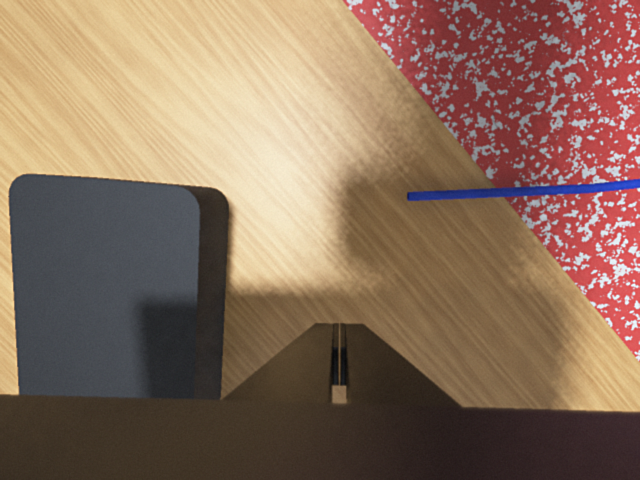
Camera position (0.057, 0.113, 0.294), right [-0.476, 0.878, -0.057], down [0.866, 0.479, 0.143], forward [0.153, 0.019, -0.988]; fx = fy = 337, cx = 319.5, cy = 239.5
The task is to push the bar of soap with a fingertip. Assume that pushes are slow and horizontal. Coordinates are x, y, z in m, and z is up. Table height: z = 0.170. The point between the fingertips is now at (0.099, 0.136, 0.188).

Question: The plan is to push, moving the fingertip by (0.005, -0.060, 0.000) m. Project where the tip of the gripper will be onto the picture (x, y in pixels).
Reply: (173, 264)

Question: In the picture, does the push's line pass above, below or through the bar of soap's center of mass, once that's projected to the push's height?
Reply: Above it

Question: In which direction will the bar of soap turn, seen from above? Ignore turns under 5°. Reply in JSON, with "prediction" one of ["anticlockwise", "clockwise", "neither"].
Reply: {"prediction": "anticlockwise"}

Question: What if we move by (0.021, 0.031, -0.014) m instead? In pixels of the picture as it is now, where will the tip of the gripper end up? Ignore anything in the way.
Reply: (383, 407)

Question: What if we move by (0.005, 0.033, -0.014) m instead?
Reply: (409, 373)
